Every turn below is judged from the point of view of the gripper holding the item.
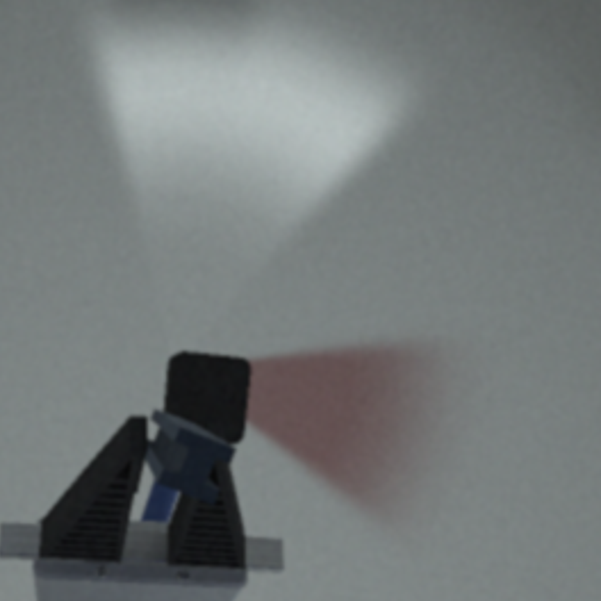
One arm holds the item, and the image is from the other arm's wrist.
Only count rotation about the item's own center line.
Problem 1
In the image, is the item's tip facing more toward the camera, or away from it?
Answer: Toward

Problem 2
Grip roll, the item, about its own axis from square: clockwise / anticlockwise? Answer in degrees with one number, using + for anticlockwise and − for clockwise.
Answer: +16

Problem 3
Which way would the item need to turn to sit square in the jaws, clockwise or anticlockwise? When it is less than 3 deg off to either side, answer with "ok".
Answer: Clockwise
